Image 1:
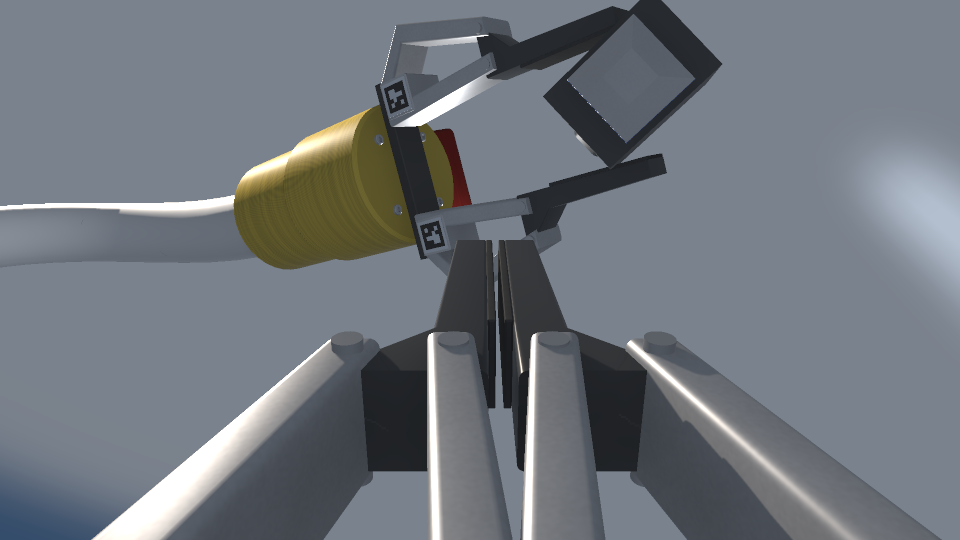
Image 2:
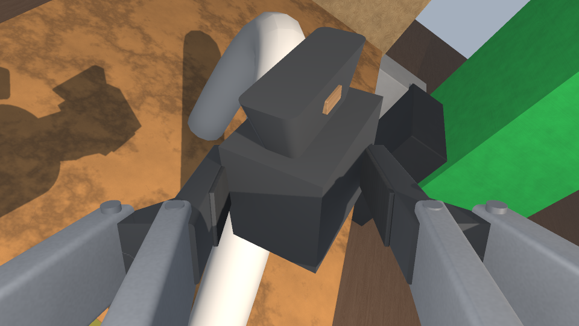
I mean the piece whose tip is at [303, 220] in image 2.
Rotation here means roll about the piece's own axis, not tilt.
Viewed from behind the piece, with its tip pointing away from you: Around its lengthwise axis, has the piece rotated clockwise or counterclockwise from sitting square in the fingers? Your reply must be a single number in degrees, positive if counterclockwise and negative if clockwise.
-29
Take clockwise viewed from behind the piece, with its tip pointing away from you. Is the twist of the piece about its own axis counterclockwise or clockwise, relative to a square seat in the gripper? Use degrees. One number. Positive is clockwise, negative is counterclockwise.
29
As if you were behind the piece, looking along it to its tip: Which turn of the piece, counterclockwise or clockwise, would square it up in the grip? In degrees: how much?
counterclockwise, 29 degrees
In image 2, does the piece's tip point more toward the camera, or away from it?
away
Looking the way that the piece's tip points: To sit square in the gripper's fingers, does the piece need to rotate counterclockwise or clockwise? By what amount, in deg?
counterclockwise, 29 degrees
